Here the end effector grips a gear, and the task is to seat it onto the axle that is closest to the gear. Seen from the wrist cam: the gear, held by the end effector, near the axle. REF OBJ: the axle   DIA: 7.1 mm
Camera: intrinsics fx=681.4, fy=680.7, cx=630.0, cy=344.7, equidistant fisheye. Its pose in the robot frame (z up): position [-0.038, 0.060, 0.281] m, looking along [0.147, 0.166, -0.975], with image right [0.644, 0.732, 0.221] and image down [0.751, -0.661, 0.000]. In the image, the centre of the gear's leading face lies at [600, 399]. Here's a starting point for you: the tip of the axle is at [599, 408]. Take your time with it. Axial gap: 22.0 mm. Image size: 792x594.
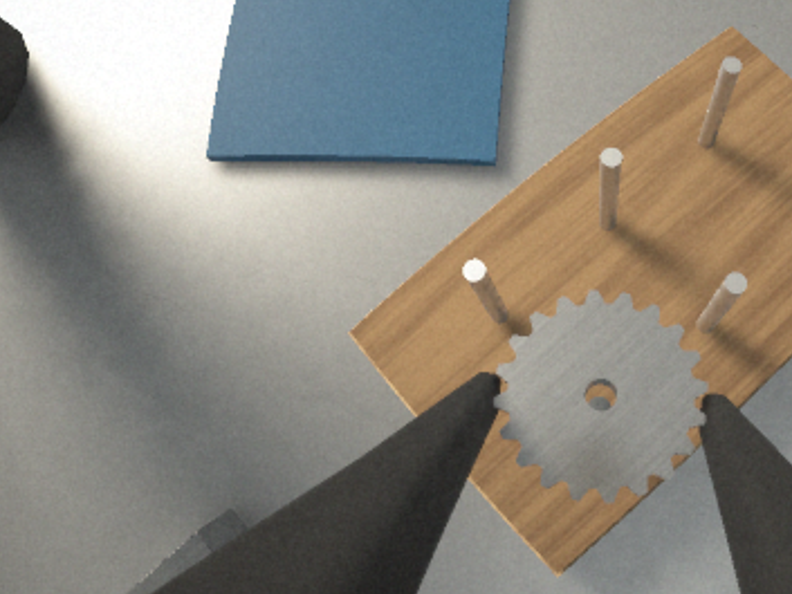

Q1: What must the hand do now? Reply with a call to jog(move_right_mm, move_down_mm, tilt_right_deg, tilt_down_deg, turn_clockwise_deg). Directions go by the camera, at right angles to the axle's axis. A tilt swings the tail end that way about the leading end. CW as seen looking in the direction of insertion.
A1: jog(-0.2, 0.2, 0, 0, 0)

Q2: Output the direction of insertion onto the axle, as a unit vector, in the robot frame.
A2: [0.25, 0.00, -0.97]

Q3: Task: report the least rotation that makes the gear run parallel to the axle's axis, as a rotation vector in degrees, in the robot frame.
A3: [0, 0, 0]

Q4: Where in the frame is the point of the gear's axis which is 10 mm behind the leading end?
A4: [601, 395]

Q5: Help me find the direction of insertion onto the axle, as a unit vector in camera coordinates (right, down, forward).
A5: [-0.05, 0.19, 0.98]

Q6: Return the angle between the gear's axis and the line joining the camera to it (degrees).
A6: 6

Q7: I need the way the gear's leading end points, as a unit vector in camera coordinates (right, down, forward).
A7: [-0.06, 0.18, 0.98]

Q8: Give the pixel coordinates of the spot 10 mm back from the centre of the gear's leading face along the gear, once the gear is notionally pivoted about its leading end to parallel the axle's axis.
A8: [600, 395]

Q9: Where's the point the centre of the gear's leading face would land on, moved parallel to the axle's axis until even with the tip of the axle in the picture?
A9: [599, 407]

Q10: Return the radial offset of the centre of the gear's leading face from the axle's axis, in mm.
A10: 0.3

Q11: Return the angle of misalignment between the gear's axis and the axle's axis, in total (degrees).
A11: 0
